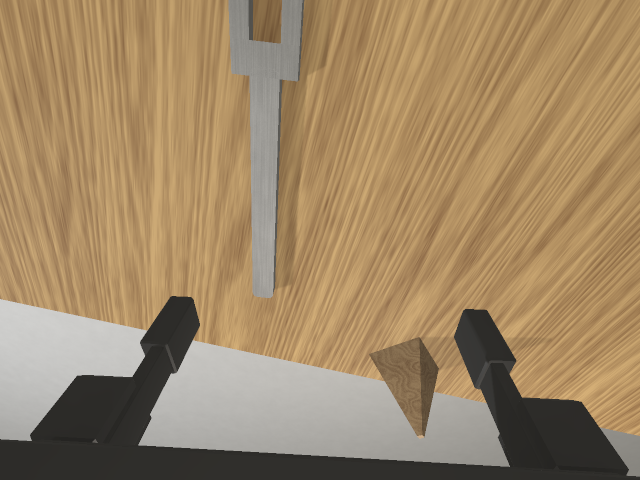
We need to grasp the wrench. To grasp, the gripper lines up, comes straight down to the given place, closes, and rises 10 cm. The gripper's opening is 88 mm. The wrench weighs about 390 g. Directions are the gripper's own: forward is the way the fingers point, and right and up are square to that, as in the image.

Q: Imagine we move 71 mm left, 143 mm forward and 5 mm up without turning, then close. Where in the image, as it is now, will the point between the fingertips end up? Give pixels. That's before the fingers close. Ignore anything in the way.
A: [234, 163]

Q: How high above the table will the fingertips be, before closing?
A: 3 mm

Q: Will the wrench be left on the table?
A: No.

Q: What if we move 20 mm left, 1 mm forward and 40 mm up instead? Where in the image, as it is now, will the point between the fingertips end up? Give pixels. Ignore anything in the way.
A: [257, 205]

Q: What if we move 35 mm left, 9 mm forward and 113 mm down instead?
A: [258, 448]
